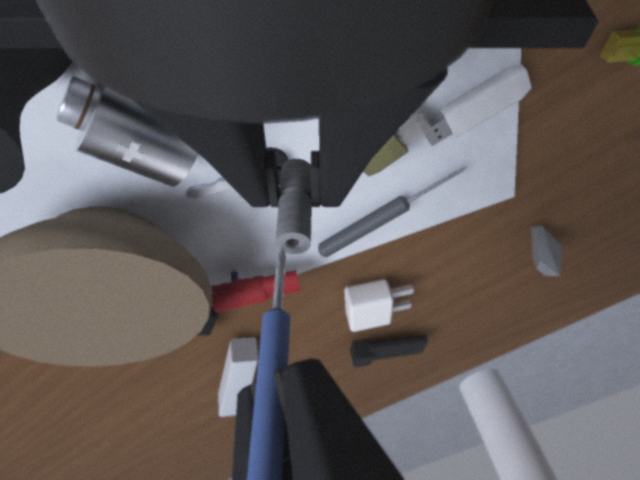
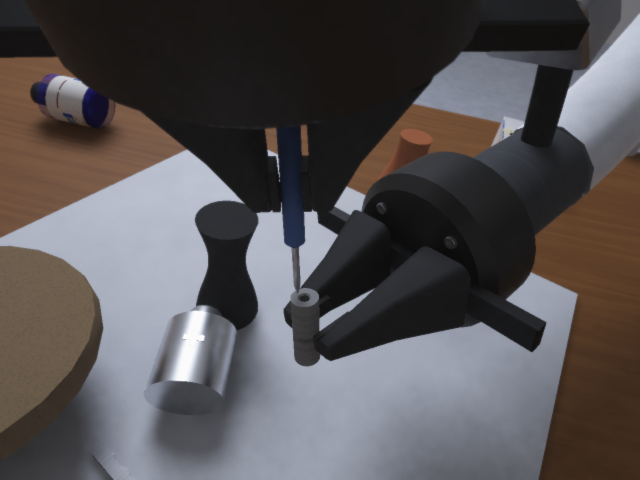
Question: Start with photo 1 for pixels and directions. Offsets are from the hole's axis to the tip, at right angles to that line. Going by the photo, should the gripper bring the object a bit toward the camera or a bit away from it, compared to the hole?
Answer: A bit toward the camera, 1.0 mm.

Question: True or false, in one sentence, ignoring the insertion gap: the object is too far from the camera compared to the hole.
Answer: True, it is too far from the camera.

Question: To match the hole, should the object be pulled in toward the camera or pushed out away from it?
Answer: Pulled in

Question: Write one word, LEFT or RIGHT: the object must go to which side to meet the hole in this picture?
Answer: RIGHT
